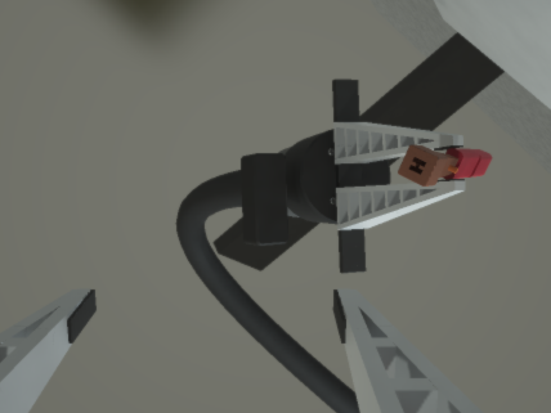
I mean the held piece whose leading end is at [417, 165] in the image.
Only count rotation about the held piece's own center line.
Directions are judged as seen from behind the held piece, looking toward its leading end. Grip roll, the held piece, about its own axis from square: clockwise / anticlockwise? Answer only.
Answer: Anticlockwise
